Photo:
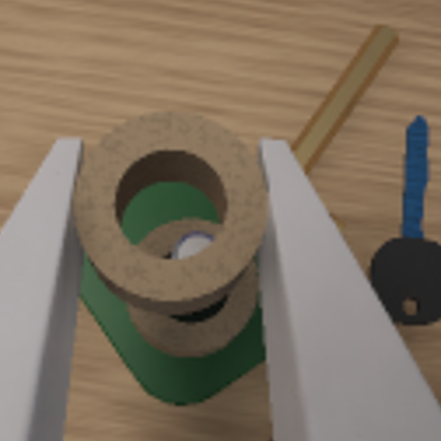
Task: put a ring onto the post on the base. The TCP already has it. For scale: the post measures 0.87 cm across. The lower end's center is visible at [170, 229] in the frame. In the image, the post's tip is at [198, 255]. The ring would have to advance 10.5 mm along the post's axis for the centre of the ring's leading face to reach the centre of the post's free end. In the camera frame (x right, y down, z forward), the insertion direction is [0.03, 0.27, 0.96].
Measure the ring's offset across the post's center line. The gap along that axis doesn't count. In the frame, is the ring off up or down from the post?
up
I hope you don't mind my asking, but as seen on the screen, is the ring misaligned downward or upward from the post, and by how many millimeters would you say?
Upward, 2 mm
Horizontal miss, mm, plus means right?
-5 mm
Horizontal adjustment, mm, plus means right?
5 mm
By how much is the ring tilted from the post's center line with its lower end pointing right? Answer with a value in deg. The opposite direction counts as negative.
+1
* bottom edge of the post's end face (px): [198, 276]
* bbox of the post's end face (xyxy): [177, 235, 218, 276]
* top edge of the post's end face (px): [197, 235]
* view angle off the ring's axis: 11°
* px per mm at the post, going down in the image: 5.8
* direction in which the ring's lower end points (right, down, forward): [0.04, 0.27, 0.96]
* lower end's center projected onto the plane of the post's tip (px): [169, 241]
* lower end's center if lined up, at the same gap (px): [200, 244]
